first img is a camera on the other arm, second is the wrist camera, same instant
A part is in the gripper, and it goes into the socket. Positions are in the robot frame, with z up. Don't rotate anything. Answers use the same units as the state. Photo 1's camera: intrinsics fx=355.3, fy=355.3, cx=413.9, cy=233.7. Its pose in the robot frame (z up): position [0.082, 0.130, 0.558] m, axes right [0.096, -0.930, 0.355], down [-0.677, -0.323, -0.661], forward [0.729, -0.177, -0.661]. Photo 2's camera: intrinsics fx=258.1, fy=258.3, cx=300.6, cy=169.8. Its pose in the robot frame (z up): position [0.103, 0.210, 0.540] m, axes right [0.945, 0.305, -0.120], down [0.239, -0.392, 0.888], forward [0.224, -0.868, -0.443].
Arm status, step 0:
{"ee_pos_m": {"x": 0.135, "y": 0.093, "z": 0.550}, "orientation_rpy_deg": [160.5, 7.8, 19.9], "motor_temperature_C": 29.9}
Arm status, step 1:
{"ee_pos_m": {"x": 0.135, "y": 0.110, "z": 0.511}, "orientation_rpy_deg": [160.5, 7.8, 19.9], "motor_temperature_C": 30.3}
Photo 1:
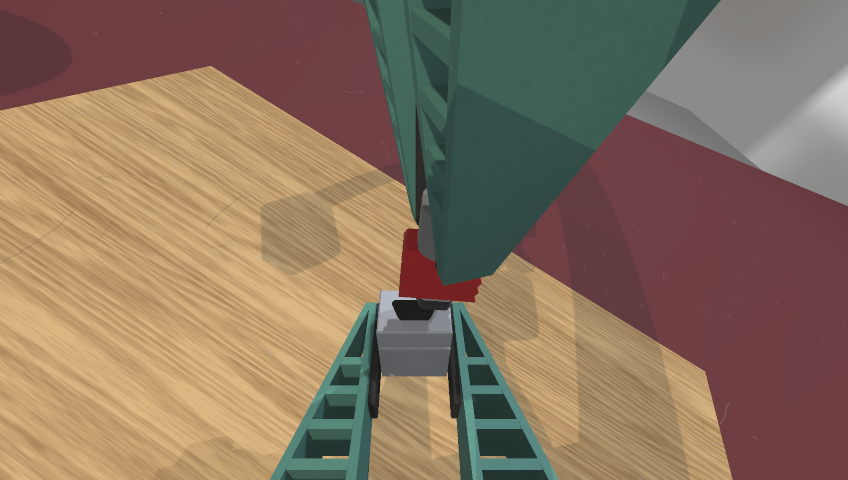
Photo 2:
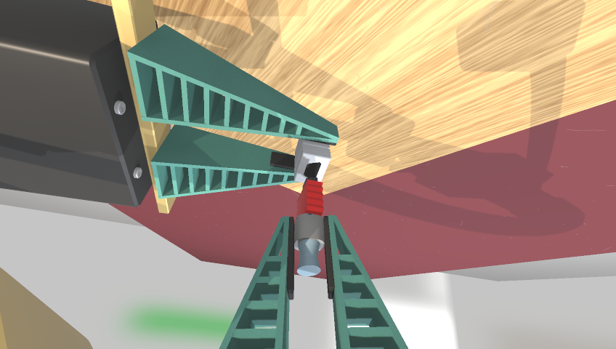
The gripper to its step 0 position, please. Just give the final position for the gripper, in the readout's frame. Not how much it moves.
{"x": 0.135, "y": 0.093, "z": 0.550}
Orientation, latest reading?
[160.5, 7.8, 19.9]
